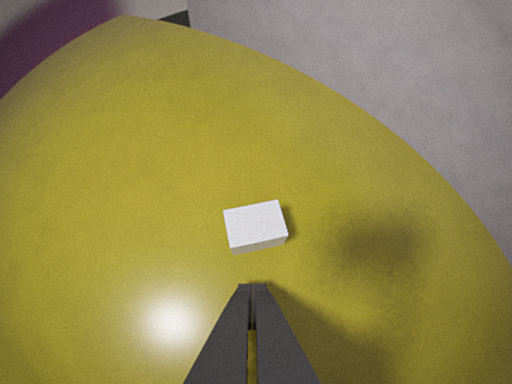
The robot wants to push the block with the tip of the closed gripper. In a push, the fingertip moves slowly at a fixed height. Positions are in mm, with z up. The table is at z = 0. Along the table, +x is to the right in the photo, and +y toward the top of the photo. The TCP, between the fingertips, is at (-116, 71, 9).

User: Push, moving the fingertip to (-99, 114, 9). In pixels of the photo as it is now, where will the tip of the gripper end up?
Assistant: (278, 221)

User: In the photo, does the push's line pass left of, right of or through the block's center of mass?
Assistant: Right of it

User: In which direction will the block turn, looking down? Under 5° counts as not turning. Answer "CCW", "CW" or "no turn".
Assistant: CCW

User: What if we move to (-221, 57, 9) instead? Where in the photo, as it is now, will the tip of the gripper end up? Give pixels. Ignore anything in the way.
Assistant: (101, 290)
